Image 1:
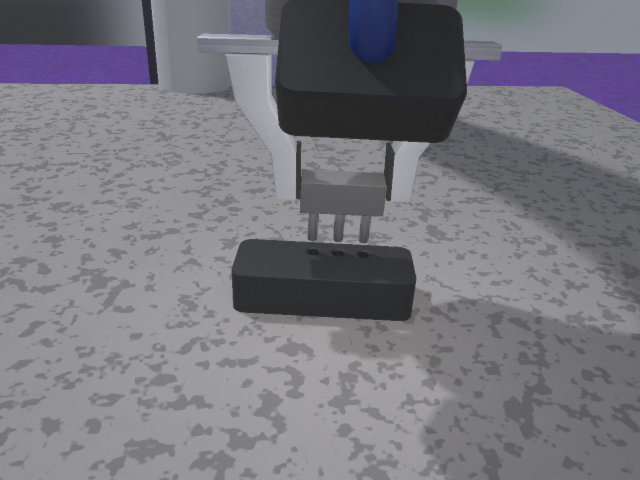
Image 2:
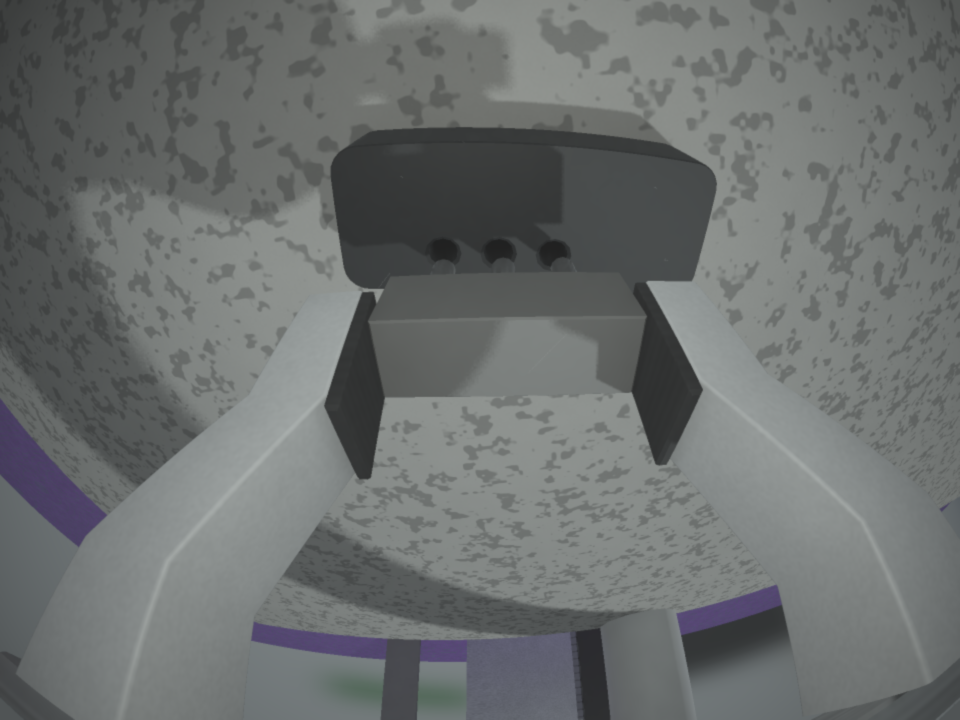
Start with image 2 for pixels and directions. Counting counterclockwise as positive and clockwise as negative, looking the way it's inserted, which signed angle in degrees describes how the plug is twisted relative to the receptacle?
3°

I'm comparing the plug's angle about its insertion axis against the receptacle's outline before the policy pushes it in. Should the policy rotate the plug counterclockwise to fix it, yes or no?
No.

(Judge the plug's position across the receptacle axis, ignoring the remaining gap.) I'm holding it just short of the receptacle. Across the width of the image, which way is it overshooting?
To the right.

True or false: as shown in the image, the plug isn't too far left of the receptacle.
True

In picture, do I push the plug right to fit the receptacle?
No

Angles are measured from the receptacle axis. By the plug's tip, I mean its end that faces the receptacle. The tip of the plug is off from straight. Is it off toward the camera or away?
away

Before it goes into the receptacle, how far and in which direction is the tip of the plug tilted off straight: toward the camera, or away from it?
5° away from the camera

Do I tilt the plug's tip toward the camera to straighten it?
Yes.
